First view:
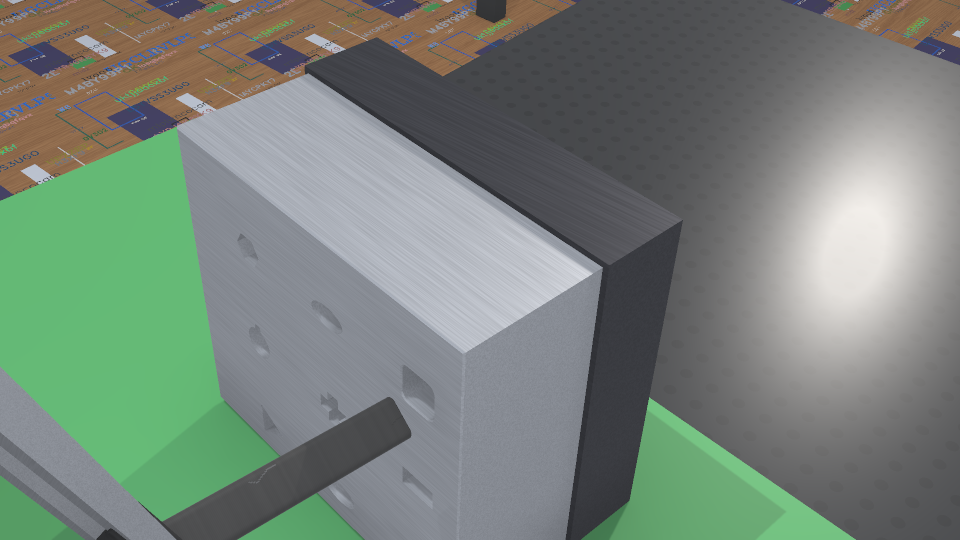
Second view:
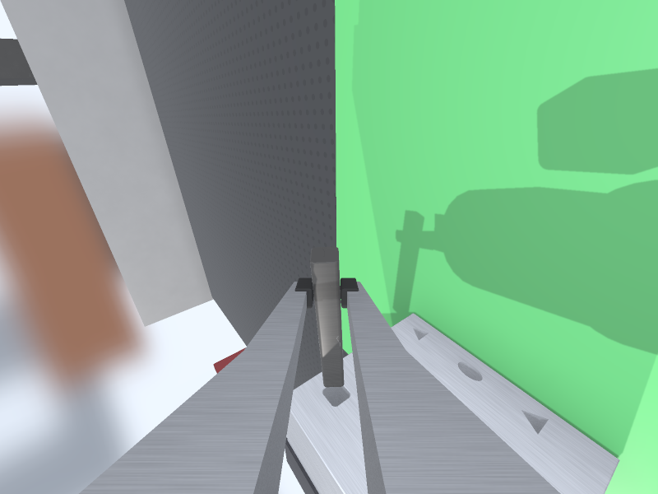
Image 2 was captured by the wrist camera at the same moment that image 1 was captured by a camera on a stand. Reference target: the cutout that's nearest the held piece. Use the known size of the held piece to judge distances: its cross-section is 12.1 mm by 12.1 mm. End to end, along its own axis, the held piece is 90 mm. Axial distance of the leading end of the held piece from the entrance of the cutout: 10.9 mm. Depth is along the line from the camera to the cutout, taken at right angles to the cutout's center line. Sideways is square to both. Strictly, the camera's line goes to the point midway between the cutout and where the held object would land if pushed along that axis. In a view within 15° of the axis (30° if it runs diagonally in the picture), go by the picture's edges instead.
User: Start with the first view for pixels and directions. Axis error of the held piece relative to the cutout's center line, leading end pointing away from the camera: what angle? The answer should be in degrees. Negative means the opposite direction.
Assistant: 3
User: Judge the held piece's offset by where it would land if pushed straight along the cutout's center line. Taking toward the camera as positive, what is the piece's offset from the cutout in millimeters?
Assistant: 1.6 mm
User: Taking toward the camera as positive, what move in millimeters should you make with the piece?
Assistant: -1.6 mm
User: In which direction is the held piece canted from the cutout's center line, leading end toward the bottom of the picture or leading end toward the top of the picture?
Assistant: down
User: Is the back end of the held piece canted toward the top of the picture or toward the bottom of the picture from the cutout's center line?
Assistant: up
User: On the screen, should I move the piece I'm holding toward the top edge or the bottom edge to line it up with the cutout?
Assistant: top
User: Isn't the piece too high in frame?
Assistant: No
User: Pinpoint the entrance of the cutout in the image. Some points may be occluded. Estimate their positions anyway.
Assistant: (417,393)
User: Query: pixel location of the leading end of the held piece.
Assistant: (393,420)
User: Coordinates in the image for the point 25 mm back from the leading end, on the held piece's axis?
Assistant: (315,464)
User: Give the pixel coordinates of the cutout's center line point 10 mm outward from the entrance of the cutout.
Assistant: (388,411)
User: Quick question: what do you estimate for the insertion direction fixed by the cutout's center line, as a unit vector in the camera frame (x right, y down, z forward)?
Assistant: [0.73, -0.42, 0.54]
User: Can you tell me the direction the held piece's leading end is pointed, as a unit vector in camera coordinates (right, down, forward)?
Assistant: [0.73, -0.36, 0.58]
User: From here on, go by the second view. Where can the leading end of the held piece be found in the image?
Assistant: (333,377)
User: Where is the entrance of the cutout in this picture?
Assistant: (336,392)
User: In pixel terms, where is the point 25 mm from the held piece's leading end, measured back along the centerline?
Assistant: (331,351)
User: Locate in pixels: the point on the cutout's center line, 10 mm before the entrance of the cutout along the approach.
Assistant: (336,382)
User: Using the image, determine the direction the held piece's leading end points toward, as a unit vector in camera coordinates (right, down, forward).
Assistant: [0.05, 0.82, 0.56]
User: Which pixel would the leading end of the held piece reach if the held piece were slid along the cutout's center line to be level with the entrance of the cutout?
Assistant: (333,388)
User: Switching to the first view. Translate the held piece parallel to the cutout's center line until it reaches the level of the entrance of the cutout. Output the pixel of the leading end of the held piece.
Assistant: (424,400)
